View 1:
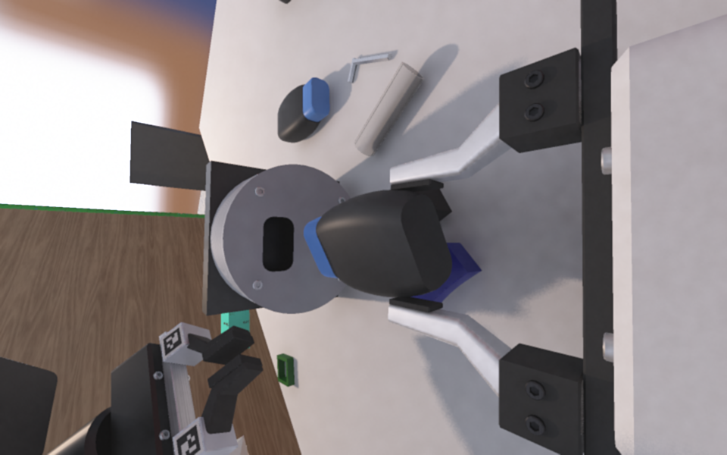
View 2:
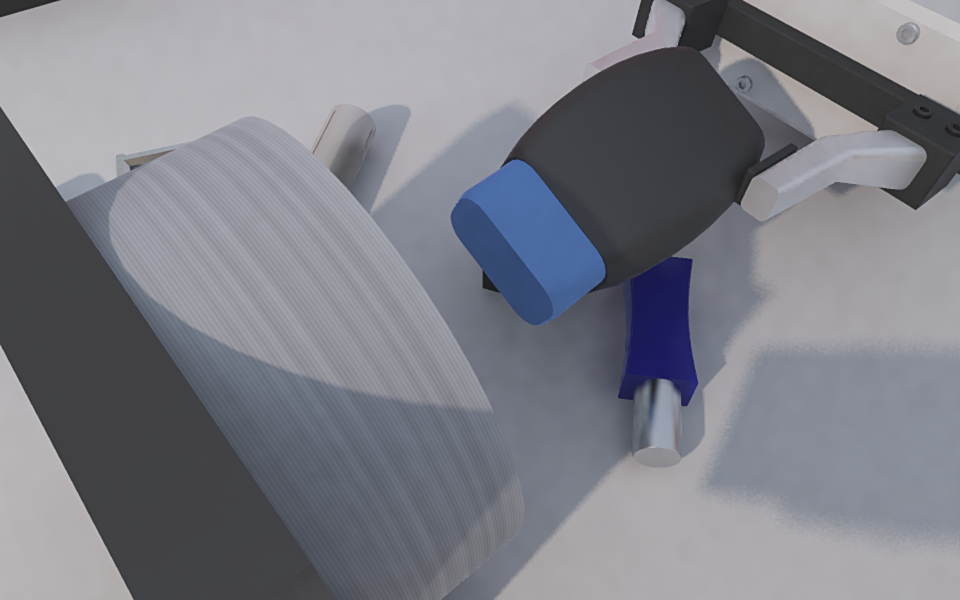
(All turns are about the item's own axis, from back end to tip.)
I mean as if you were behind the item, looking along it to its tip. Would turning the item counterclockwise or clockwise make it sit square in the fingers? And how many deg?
clockwise, 26 deg

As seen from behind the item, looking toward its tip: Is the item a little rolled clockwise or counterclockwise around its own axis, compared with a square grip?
counterclockwise

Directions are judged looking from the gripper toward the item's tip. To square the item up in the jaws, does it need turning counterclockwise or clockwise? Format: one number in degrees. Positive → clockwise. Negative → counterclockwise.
26

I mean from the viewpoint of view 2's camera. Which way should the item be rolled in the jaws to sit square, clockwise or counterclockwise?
counterclockwise
